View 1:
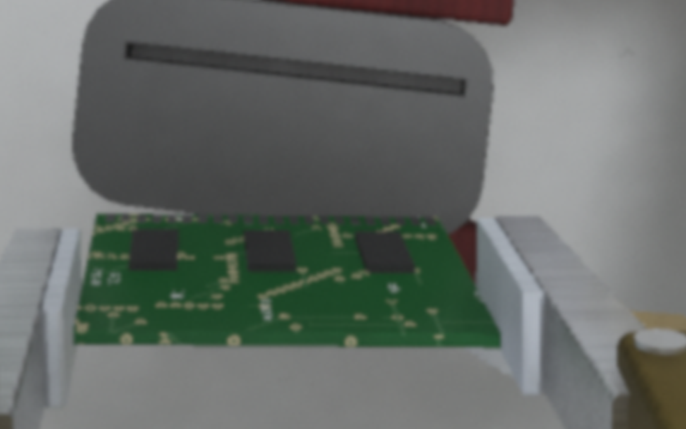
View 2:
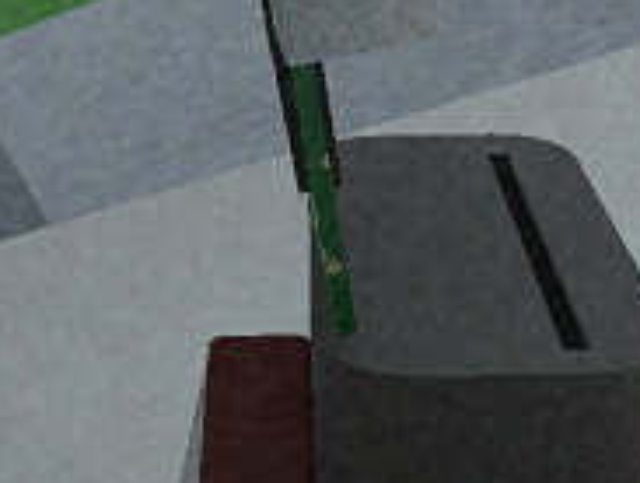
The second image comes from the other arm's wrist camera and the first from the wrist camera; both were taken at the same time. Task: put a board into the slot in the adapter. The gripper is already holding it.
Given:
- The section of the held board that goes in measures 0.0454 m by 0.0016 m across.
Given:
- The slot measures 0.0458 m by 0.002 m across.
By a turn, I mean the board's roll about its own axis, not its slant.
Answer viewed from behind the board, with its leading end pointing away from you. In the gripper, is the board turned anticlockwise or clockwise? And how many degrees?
2 degrees clockwise
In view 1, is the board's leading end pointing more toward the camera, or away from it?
away
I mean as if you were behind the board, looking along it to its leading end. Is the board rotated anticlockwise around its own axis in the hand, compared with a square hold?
no
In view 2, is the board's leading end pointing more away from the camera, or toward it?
away
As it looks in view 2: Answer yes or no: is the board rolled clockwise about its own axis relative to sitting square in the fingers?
yes
